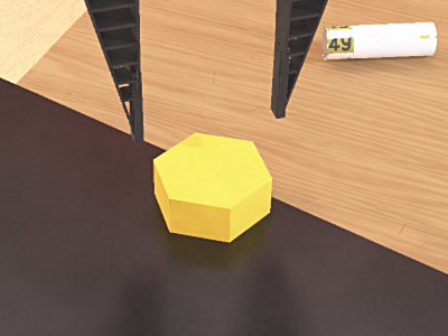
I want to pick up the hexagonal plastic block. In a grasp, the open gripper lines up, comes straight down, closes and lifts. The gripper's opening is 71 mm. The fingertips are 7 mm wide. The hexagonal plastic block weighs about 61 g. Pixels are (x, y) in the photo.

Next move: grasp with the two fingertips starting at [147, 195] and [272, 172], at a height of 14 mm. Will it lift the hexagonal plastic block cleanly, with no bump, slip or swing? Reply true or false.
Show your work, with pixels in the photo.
Way in: clear.
The fingers overlap it by 10 mm from their tips.
Width at the pads: 56 mm
Once gripped, the pads press on it head-on.
Weight: about 61 g
Center of mass: [211, 186], 0 mm horizontally from the middle of where it's gripped
The pads can hold that.
Answer: true
